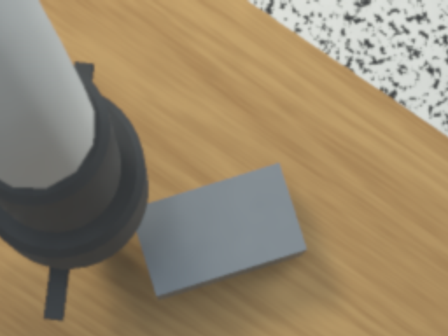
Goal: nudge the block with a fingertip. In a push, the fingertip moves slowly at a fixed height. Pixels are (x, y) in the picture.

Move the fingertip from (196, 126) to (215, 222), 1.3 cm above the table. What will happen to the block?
It slides along with almost no turn.
